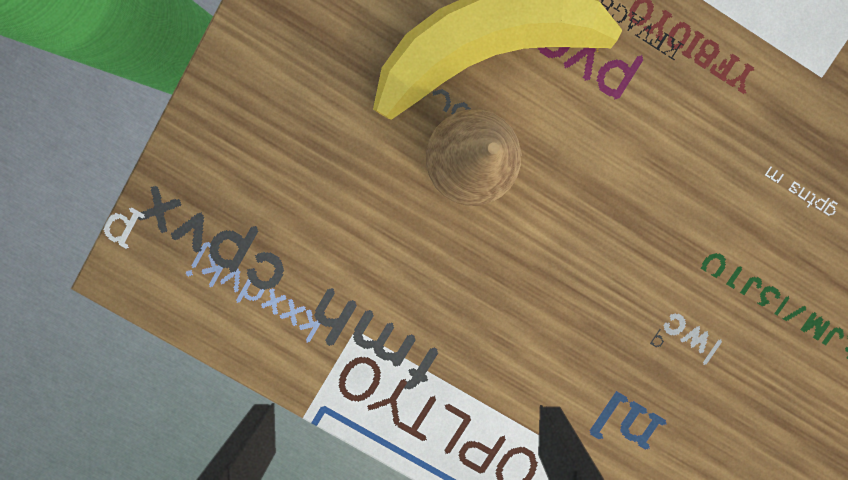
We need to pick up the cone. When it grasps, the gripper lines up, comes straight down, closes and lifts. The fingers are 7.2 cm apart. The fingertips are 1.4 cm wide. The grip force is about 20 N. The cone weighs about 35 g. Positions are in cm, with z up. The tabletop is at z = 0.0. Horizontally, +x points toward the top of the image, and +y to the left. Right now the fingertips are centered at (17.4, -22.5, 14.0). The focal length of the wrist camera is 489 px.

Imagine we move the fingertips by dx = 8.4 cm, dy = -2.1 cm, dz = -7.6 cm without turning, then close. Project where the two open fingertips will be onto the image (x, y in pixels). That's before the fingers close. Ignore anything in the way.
(375, 139) and (551, 140)

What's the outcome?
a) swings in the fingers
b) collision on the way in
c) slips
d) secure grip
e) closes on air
d
